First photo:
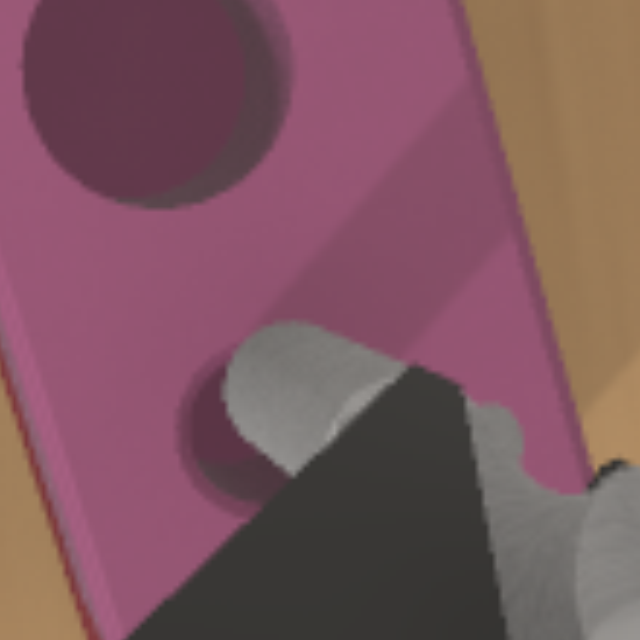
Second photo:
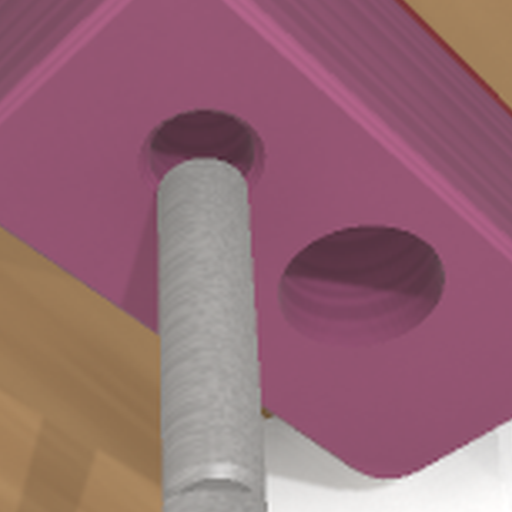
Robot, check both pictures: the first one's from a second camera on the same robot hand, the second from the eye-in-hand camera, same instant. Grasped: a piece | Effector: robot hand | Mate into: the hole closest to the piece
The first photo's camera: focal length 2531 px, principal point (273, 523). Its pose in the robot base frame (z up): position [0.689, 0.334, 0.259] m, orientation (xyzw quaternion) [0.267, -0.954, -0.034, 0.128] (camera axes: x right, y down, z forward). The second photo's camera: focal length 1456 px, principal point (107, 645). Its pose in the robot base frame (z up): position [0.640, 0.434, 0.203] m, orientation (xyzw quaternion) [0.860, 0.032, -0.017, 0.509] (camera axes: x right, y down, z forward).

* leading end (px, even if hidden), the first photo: (289, 387)
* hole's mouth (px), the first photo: (268, 429)
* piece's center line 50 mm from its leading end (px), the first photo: (450, 485)
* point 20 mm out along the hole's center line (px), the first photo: (318, 468)
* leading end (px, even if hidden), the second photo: (202, 188)
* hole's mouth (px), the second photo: (201, 161)
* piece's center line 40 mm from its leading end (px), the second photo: (214, 495)
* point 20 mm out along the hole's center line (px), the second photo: (206, 304)
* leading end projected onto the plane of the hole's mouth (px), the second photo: (202, 187)
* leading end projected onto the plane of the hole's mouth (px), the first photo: (288, 387)
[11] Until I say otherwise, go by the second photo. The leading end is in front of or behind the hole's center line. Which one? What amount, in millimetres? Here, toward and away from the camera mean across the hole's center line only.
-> behind, 3 mm
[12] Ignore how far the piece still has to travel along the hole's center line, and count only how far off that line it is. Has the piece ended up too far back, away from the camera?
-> Yes
